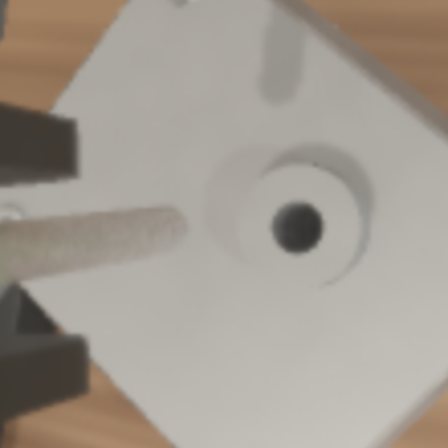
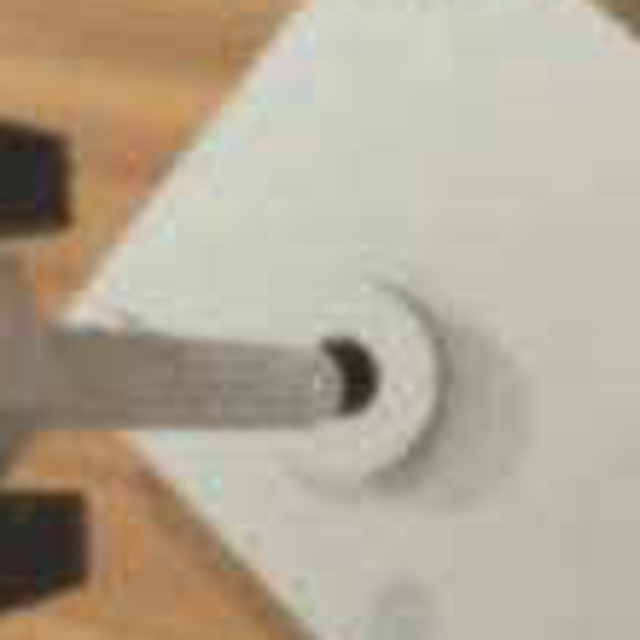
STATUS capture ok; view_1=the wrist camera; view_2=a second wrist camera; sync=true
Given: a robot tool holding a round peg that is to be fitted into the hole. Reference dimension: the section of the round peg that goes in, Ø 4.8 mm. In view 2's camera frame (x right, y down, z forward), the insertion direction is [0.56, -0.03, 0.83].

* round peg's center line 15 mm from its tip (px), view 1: (93, 240)
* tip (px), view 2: (303, 388)
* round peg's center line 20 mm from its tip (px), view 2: (143, 380)
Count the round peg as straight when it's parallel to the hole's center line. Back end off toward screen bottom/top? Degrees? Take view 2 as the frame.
Toward screen top, 2°
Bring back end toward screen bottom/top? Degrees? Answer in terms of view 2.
Toward screen bottom, 2°
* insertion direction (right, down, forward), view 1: [0.54, -0.06, 0.84]
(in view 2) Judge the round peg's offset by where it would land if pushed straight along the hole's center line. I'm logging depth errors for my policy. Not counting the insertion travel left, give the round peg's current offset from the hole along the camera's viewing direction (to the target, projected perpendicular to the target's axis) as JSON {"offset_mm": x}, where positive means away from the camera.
{"offset_mm": -6.0}
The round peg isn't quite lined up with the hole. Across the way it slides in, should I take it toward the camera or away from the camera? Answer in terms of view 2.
away
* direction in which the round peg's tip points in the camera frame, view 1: [0.54, -0.10, 0.83]
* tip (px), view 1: (166, 230)
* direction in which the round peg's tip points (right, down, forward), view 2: [0.56, 0.01, 0.83]
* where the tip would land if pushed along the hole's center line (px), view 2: (422, 381)
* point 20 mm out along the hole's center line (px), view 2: (218, 383)
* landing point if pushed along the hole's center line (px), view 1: (244, 226)
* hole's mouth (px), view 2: (341, 377)
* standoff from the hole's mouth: 21.1 mm
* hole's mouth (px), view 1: (297, 227)
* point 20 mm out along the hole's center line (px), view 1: (229, 231)
